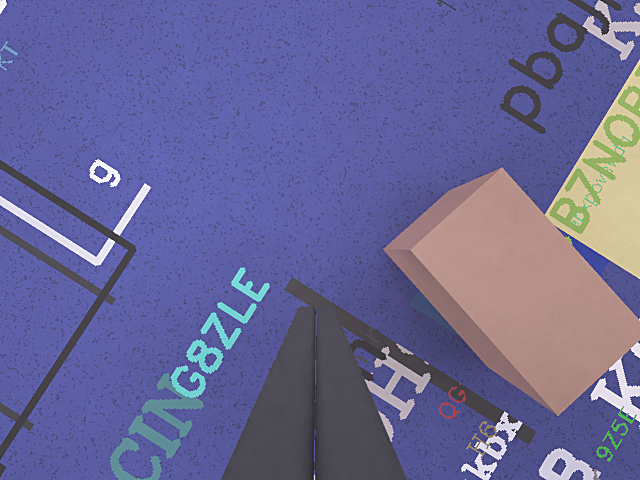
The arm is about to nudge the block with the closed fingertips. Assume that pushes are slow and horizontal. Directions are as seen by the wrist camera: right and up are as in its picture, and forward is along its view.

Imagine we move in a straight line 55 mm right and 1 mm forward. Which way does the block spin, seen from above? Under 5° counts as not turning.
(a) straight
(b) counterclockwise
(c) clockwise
b

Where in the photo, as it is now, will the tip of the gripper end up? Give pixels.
(517, 326)

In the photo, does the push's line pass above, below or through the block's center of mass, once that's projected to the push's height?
Below it
